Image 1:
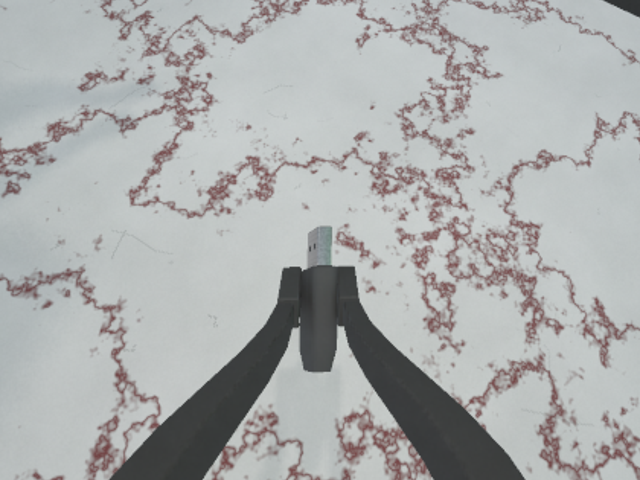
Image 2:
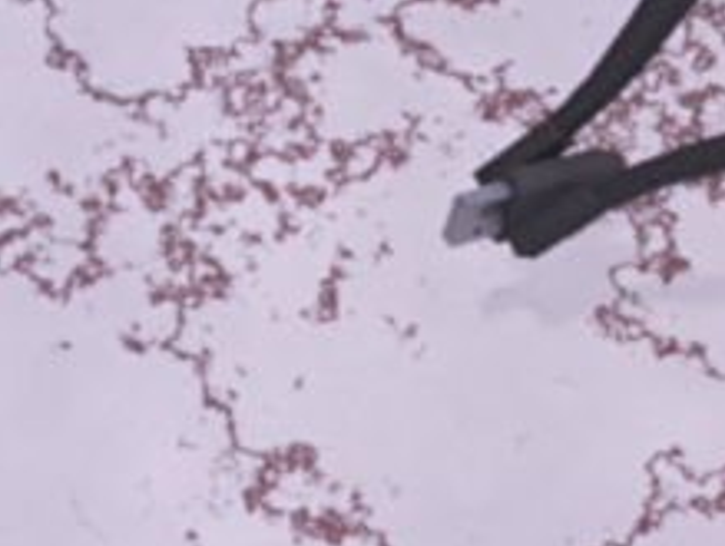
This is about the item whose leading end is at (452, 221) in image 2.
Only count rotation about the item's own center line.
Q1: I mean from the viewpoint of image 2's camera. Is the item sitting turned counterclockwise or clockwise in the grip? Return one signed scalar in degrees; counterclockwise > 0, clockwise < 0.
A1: 16

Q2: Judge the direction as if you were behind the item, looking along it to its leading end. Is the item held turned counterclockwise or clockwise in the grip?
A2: Clockwise

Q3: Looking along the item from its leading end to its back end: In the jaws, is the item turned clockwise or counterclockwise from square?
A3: Counterclockwise
